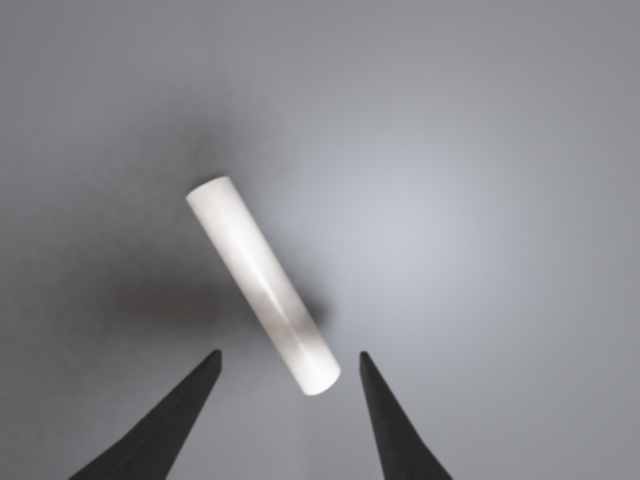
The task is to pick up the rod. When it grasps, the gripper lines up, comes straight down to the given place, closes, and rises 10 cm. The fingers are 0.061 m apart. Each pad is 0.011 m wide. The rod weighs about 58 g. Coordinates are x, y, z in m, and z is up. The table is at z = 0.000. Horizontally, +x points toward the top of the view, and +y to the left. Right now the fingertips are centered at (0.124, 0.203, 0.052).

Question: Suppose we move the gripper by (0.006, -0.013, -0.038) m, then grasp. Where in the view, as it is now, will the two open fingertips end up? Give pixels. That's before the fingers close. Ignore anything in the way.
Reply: (265, 315) and (372, 317)

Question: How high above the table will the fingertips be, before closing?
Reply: 0.014 m

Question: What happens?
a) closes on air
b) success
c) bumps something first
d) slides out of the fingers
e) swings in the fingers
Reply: c

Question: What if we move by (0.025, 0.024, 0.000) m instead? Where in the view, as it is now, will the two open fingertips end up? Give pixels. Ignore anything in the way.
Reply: (164, 306) and (305, 308)
